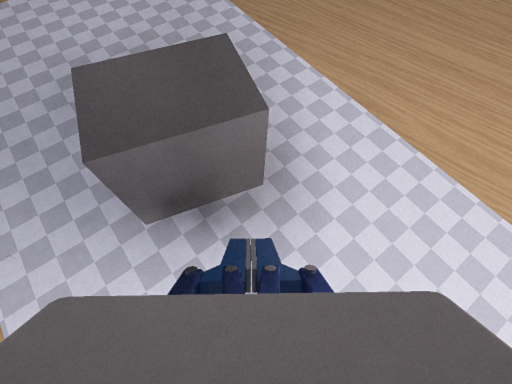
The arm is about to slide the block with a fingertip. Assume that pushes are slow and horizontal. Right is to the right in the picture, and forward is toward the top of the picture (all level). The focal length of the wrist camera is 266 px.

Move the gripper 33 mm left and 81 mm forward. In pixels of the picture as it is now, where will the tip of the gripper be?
(202, 128)

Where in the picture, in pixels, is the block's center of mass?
(183, 136)

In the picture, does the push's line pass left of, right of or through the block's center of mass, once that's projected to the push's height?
Right of it

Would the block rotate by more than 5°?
Yes.

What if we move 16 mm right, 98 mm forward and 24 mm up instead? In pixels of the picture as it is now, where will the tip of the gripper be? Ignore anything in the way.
(278, 81)

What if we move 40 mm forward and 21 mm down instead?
(251, 198)

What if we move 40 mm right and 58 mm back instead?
(341, 381)
